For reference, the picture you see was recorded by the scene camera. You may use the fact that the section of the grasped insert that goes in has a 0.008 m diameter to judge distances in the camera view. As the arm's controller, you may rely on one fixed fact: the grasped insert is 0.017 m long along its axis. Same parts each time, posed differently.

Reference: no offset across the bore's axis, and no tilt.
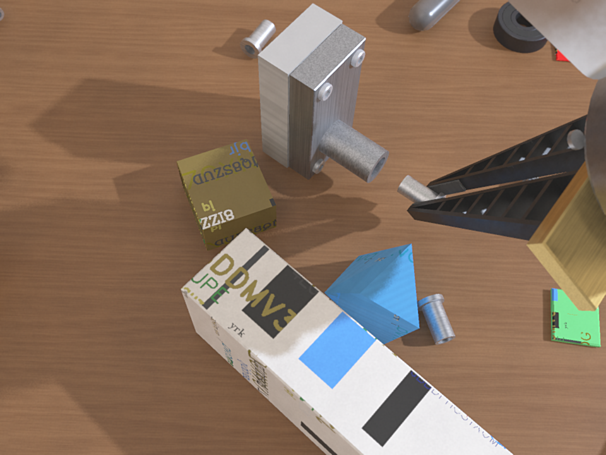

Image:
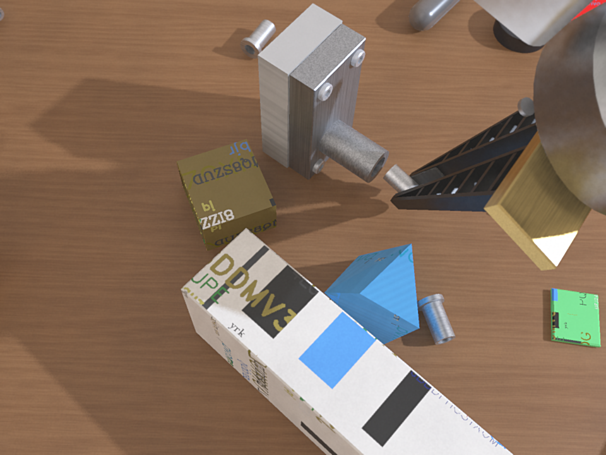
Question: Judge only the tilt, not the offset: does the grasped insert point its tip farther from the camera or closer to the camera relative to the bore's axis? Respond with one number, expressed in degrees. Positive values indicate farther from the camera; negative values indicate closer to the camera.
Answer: -6.4
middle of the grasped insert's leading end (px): (389, 171)
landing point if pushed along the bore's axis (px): (381, 166)

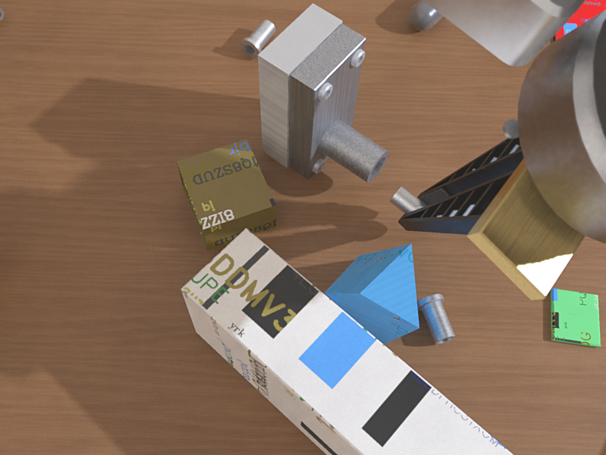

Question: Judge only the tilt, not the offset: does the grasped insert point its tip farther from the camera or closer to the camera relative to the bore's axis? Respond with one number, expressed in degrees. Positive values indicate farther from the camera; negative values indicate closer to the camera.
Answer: -7.7
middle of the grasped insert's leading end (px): (395, 193)
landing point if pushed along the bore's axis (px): (370, 177)

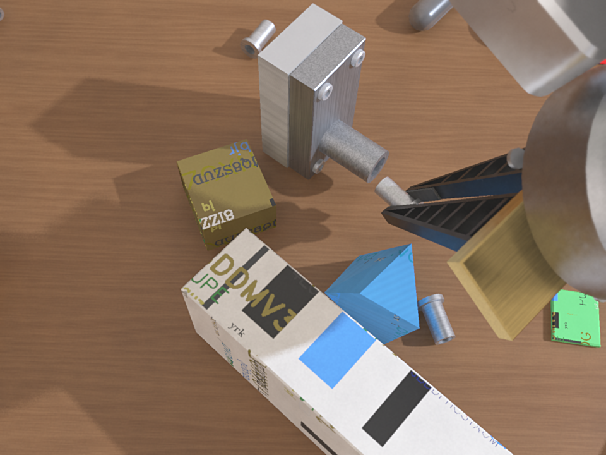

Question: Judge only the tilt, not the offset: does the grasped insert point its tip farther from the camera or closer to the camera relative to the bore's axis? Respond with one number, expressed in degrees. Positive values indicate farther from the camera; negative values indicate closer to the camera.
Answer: 4.4
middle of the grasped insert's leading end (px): (381, 184)
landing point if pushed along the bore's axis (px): (366, 174)

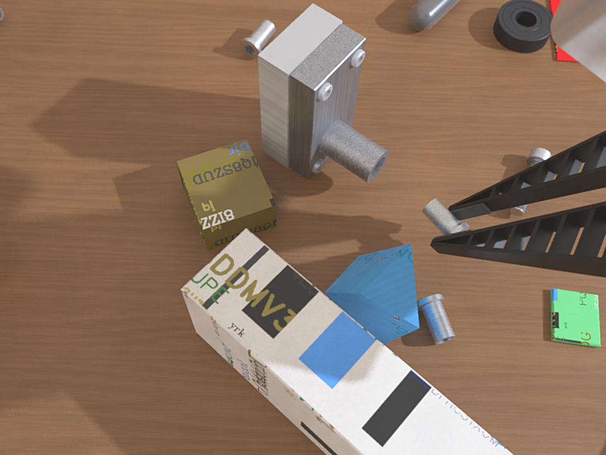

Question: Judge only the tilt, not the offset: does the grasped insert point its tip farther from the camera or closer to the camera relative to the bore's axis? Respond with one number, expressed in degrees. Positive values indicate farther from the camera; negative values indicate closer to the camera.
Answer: 7.4
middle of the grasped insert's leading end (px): (429, 205)
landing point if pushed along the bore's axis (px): (376, 170)

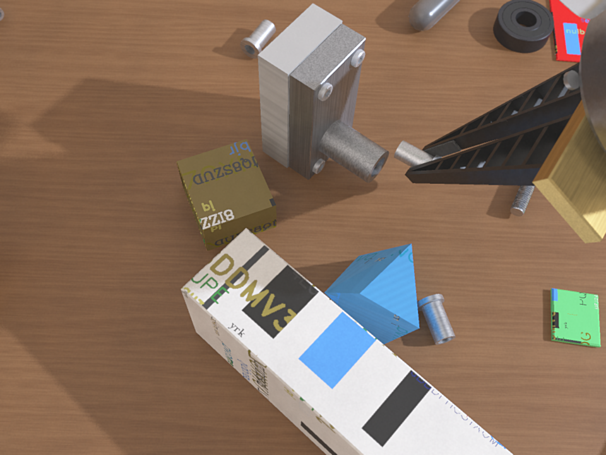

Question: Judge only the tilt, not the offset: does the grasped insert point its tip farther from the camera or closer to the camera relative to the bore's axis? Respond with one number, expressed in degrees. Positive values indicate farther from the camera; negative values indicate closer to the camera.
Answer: -2.0
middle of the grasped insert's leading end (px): (398, 149)
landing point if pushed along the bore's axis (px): (395, 146)

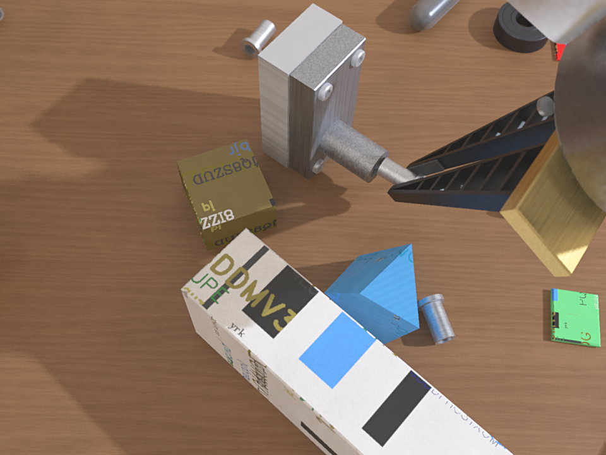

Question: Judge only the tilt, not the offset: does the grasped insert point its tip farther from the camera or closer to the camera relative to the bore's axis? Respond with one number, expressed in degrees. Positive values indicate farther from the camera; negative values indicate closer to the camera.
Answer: -0.5
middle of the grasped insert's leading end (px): (382, 166)
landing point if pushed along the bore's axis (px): (378, 163)
